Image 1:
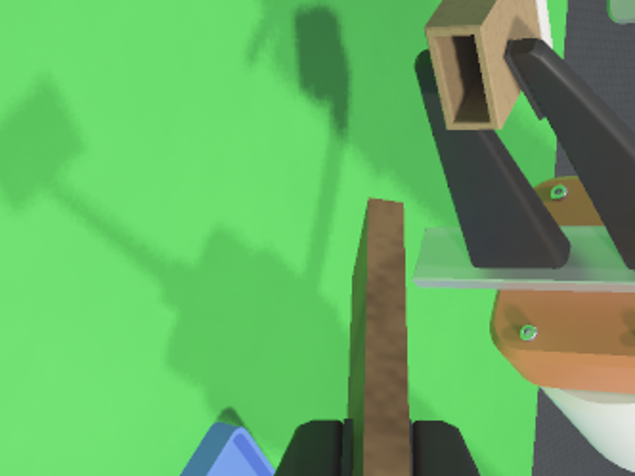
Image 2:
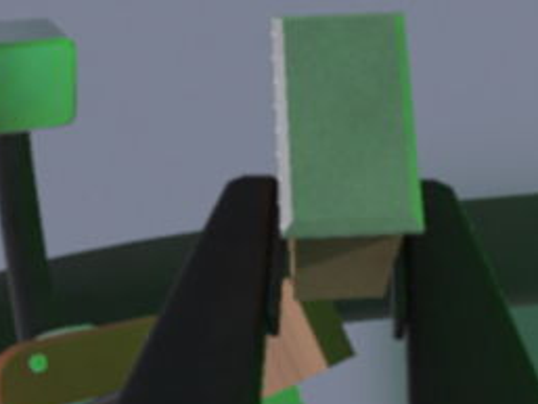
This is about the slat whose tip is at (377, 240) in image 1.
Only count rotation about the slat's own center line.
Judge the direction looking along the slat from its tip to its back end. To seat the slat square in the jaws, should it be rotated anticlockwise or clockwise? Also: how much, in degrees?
Clockwise, 10 degrees

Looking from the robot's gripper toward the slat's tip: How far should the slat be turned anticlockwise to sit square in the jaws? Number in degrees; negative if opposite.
10

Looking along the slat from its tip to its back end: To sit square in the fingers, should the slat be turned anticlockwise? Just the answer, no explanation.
No
